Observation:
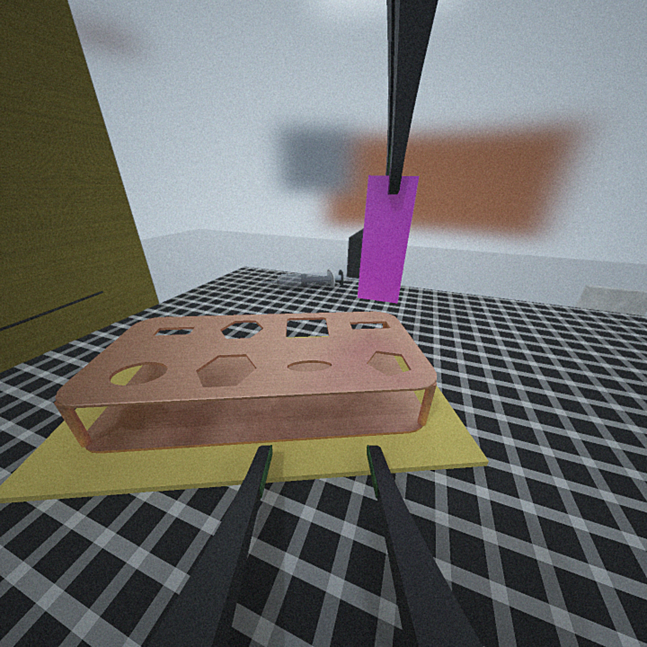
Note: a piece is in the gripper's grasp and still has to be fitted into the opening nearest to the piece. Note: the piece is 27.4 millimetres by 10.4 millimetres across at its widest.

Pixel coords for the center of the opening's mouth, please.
[369, 325]
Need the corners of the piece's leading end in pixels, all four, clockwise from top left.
[360, 292], [398, 297], [397, 303], [357, 297]
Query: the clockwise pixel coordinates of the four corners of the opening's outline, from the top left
[349, 322], [386, 321], [390, 328], [352, 329]
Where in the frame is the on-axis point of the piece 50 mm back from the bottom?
[387, 222]
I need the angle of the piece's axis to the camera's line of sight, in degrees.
68.5 degrees
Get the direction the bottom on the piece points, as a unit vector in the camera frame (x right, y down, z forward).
[-0.02, 0.88, 0.47]
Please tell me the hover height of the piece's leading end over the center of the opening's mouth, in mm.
21 mm
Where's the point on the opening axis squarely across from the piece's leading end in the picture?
[372, 298]
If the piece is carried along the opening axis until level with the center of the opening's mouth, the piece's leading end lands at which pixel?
[374, 324]
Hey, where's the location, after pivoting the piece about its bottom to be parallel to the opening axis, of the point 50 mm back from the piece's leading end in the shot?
[386, 222]
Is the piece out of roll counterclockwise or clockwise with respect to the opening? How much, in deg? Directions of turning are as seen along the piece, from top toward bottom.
clockwise, 22.6 degrees
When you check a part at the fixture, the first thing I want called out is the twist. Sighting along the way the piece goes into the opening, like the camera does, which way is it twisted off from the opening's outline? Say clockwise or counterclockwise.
clockwise
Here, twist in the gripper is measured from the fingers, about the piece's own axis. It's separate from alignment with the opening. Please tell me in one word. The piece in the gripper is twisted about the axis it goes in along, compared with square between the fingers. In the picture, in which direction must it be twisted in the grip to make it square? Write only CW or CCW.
CCW
